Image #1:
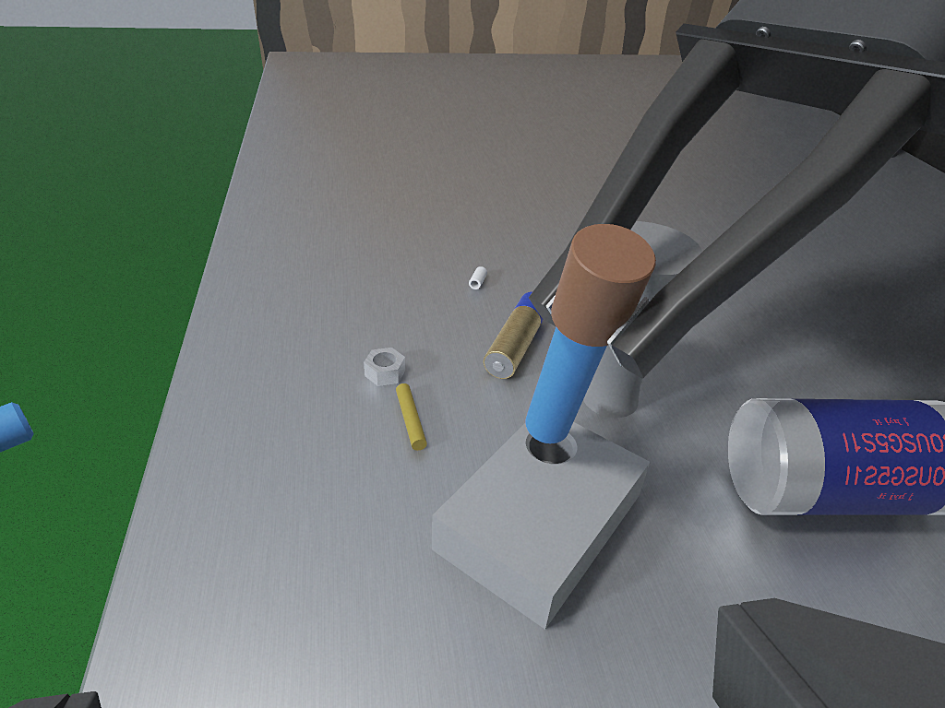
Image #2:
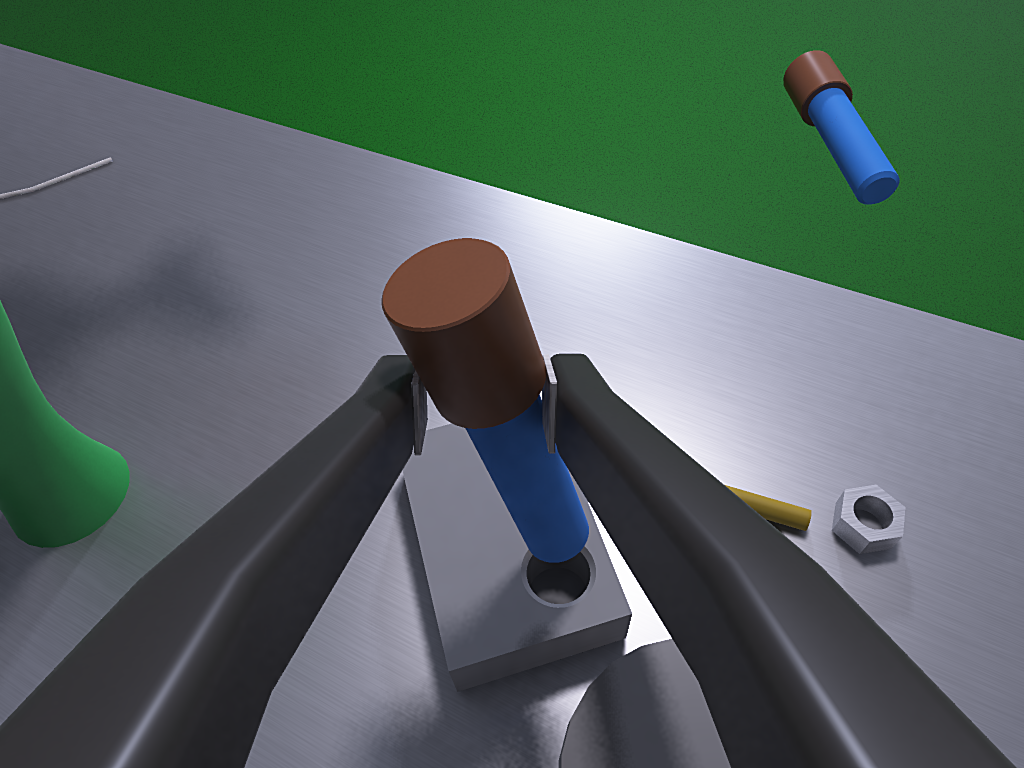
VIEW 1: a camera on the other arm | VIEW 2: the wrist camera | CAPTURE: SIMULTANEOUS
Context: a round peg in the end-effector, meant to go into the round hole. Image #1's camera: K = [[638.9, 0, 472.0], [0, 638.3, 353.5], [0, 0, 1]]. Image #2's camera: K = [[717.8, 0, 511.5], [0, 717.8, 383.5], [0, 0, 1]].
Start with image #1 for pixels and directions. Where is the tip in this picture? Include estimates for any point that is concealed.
[546, 426]
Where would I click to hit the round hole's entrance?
[551, 444]
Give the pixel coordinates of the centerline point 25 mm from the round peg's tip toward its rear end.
[559, 393]
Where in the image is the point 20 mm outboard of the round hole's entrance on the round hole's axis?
[557, 411]
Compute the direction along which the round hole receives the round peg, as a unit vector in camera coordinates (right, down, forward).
[-0.05, 0.78, 0.62]
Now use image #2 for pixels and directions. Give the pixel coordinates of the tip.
[558, 536]
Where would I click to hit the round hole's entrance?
[558, 570]
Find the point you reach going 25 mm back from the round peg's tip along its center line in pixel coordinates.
[538, 490]
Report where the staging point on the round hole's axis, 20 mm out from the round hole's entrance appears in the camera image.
[558, 543]
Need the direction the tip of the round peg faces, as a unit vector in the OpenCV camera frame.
[0.26, 0.64, 0.72]
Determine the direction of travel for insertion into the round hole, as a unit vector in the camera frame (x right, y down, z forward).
[0.05, 0.60, 0.80]
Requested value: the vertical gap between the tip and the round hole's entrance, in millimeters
13.9
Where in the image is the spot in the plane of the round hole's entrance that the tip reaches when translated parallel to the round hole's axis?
[558, 555]
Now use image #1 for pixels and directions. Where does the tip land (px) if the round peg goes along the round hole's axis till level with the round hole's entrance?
[542, 449]
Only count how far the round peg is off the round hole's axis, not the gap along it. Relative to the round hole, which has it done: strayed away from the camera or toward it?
toward
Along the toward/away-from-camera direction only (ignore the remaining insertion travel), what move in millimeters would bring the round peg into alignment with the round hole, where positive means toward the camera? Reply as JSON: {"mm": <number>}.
{"mm": -3.6}
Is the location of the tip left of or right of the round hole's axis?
left
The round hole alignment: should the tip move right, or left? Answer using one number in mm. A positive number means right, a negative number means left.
3.3
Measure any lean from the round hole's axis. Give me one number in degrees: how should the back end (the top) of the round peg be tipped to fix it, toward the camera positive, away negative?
-12°
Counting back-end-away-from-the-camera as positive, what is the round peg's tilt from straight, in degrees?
-12 degrees
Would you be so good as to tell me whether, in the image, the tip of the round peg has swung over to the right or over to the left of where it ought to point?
It has swung 6° over to the left.
